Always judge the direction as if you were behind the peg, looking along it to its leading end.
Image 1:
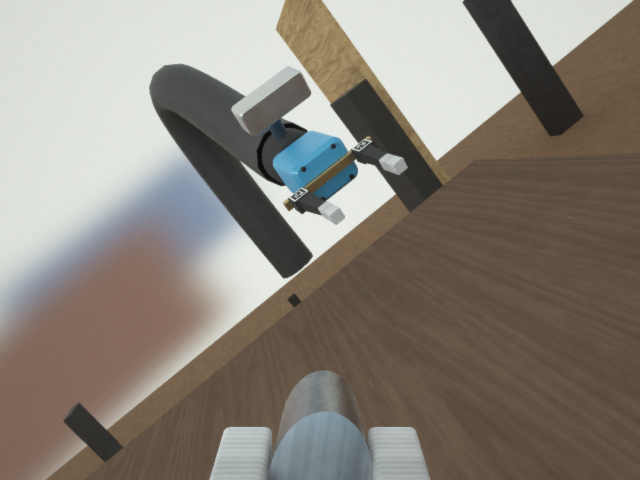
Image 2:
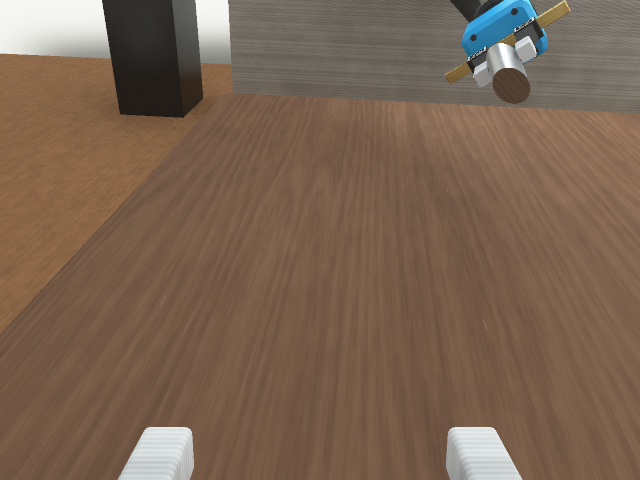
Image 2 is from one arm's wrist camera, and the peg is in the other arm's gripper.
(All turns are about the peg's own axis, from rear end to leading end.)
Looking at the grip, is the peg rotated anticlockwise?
no
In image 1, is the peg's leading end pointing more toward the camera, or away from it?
away
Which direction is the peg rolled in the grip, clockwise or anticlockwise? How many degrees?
clockwise, 8°
